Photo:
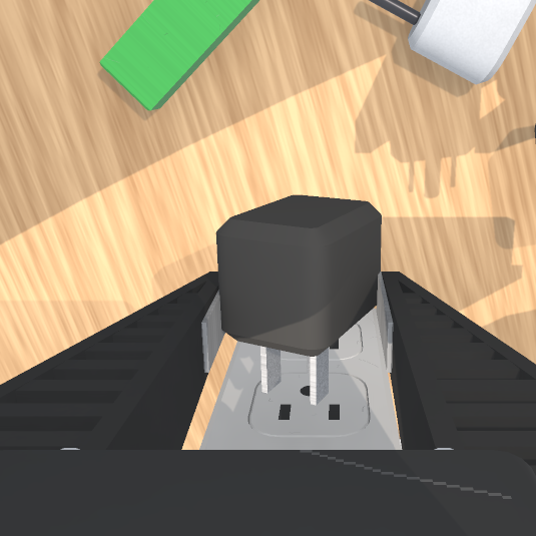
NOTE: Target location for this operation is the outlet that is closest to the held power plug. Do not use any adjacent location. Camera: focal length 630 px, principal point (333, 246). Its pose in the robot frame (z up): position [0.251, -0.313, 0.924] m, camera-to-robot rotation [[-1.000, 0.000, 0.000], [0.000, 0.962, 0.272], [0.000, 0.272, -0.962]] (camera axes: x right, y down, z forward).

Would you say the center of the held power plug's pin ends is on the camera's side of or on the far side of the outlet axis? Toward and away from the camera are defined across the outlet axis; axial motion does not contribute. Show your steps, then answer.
Tip at (305, 384), outlet at (310, 401)
Gap along the axis ≈ 12.0 mm
Pushed straight in, it lands at (306, 428)
Its miss has a component of 26.8 px towards the camera
Scale that way ≈ 2.07 px/mm
Offset = 26.8 / 2.07 = 12.9 mm
Answer: Camera's side
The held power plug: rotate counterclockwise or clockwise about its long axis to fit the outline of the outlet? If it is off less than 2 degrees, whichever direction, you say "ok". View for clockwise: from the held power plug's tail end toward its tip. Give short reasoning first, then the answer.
Across its tip, its midline runs from (279, 378) to (332, 390)
Matched to the outlet, that would run from (276, 384) to (335, 384)
So it's rolled about 26° clockwise
Answer: Counterclockwise
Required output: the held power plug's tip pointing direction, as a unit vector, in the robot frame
[0.00, 1.00, 0.00]
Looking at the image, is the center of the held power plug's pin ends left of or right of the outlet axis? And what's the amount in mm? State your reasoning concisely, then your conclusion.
Tip at (305, 384), outlet at (310, 401)
Gap along the axis ≈ 12.0 mm
Pushed straight in, it lands at (306, 428)
Its miss has a component of 4.4 px left
Scale that way ≈ 3.93 px/mm
Offset = 4.4 / 3.93 = 1.1 mm
Answer: 1.1 mm left
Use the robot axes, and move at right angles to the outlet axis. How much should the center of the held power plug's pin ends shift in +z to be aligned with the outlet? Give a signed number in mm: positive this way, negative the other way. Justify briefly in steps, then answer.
Move right ≈ 1.1 mm, along [-1.00, 0.00, -0.05]
Move away from the camera ≈ 12.9 mm, along [0.05, 0.00, -1.00]
z: 1.1 × -0.05 + 12.9 × -1.0 = -13.0 mm
Answer: -13.0
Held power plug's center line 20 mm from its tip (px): (304, 306)
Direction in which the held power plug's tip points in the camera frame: [0.00, 0.96, 0.27]
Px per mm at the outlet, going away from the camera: 1.9
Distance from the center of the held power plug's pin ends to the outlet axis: 13.0 mm
